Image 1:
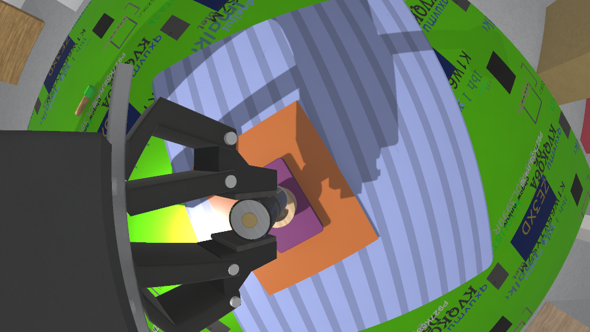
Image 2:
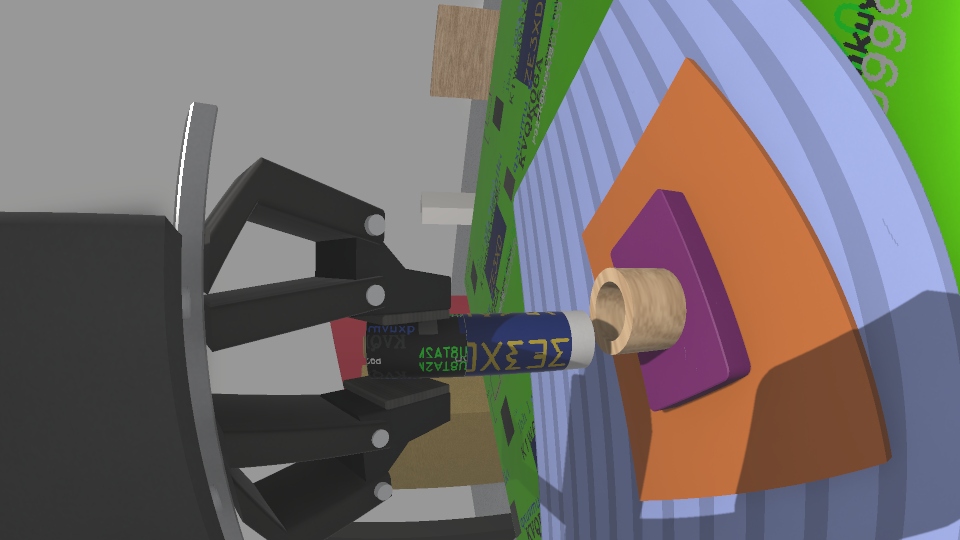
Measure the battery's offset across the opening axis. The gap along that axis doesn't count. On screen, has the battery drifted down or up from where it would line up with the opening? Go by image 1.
Up
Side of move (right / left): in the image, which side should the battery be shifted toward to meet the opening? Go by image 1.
Left
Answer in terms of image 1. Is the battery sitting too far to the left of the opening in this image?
No
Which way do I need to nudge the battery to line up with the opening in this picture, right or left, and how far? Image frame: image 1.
Left, 1 mm
